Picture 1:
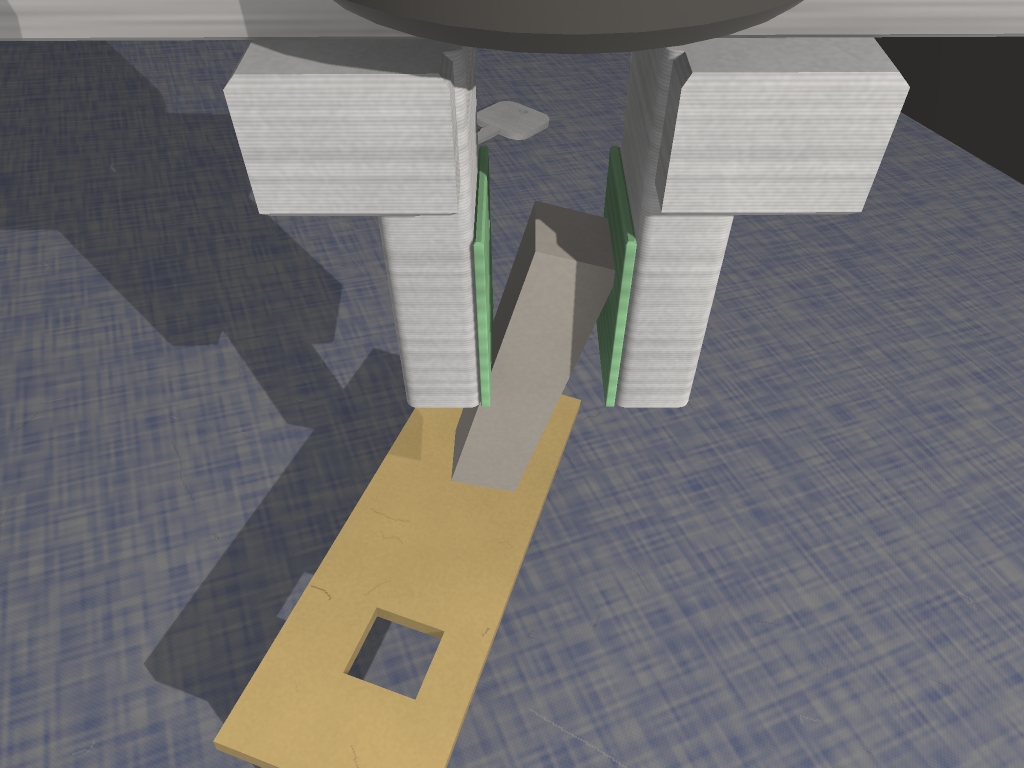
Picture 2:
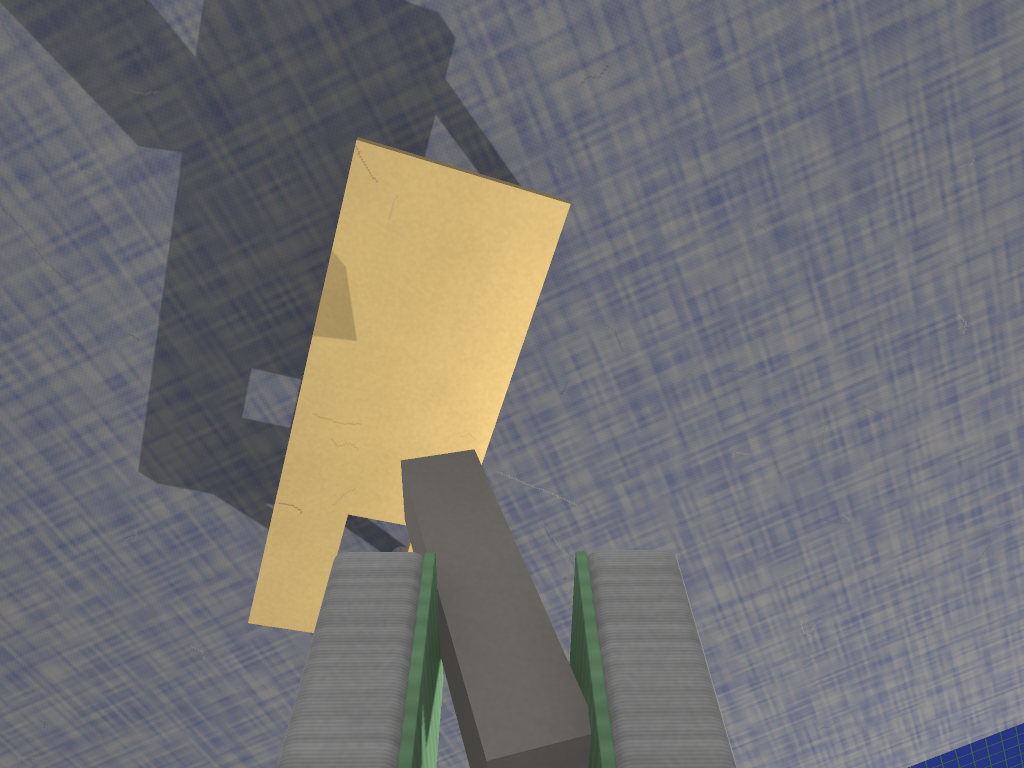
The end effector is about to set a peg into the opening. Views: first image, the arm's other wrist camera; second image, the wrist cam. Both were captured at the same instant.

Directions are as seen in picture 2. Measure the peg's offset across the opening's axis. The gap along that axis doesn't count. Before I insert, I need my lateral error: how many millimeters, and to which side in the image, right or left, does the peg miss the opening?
11.1 mm, right
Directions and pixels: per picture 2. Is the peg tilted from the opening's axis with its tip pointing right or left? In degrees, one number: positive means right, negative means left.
-10
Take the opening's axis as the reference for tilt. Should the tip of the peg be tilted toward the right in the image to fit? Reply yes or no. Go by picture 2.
yes
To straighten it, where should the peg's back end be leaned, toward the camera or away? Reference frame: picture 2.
It should be leaned toward the camera.
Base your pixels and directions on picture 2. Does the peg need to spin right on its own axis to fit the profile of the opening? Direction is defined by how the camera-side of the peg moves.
Yes
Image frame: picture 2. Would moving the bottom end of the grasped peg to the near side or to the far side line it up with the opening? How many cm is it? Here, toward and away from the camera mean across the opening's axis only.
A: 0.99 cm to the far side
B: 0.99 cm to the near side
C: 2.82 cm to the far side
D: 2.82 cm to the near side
C
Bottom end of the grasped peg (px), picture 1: x=484, y=460
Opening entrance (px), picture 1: x=395, y=651
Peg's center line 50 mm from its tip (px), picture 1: x=571, y=247
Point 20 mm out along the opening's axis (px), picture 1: x=394, y=589
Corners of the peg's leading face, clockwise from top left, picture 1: x=455, y=430, x=515, y=441, x=514, y=491, x=451, y=480
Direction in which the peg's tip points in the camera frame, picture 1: [-0.26, 0.66, 0.70]
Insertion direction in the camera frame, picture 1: [-0.10, 0.73, 0.68]
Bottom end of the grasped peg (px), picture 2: x=439, y=485
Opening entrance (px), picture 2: x=374, y=548
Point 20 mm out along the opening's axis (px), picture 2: x=368, y=619
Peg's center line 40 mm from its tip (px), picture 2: x=509, y=687
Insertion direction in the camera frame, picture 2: [-0.11, -0.43, 0.90]
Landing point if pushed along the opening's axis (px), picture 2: x=436, y=422
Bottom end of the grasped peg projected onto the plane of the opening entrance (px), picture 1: x=476, y=528
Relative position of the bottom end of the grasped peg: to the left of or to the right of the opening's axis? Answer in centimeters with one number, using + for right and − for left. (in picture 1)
1.39
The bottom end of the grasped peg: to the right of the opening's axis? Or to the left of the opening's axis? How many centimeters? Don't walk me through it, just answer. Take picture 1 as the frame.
Right, 1.39 cm
